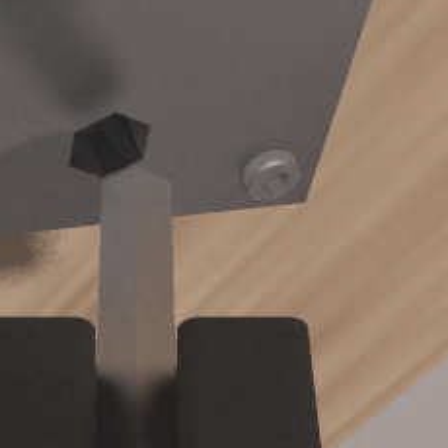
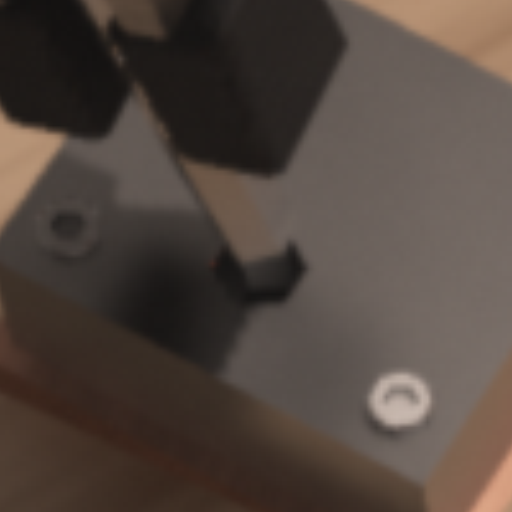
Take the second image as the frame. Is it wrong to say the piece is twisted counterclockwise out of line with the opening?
No
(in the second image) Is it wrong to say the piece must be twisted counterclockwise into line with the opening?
Yes
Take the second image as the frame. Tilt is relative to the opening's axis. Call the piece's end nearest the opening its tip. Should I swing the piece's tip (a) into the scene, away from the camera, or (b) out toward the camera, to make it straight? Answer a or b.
a
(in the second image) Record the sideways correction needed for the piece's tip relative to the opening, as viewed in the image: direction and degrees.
Left, 12°
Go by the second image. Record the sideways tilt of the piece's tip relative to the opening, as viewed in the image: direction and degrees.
Right, 12°
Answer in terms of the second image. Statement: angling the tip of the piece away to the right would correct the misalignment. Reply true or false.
false
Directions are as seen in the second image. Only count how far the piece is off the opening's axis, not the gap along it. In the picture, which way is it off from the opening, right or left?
right
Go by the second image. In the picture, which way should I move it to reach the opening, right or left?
left
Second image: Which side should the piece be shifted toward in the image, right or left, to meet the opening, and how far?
Left, 0.7 mm
